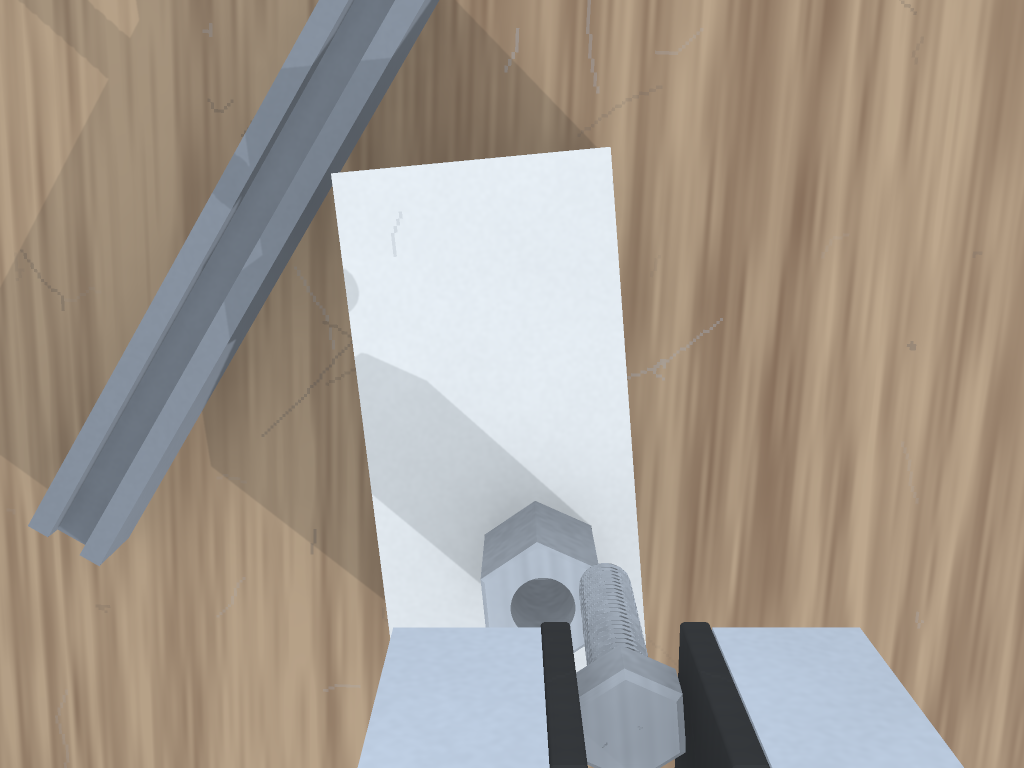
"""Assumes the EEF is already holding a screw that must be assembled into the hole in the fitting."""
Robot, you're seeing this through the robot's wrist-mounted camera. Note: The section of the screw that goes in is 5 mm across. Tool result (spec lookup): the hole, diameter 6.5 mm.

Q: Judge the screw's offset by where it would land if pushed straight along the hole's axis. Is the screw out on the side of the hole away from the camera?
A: No
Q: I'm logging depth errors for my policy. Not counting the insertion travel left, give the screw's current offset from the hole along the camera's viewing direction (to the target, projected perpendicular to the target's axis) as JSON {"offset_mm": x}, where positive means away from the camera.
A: {"offset_mm": -4}
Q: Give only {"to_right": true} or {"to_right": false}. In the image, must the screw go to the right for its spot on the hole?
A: {"to_right": false}
